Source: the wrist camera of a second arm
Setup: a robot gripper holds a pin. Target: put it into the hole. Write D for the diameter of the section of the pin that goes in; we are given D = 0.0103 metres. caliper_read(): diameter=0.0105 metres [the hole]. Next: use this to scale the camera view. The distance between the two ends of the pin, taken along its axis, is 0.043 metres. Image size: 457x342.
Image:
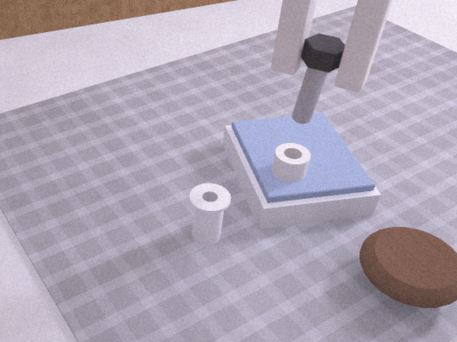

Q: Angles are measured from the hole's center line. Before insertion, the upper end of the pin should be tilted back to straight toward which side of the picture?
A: Left

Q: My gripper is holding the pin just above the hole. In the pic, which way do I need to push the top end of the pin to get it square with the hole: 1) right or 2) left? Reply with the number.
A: 2

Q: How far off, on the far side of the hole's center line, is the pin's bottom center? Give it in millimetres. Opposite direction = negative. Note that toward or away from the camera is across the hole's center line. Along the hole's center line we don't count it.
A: -6.5

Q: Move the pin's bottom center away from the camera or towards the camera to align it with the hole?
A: Away

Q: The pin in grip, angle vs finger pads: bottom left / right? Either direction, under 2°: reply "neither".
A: Left
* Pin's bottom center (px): x=300, y=119
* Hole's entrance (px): x=292, y=153
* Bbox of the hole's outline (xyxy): [283, 147, 302, 159]
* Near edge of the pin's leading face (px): x=299, y=123
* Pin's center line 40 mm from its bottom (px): x=324, y=50
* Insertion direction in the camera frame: [0.00, 0.70, 0.71]
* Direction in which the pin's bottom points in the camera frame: [-0.07, 0.67, 0.74]
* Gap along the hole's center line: 27.1 mm
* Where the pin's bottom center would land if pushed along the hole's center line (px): x=290, y=159
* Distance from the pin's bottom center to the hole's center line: 6.5 mm
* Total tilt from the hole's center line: 5°
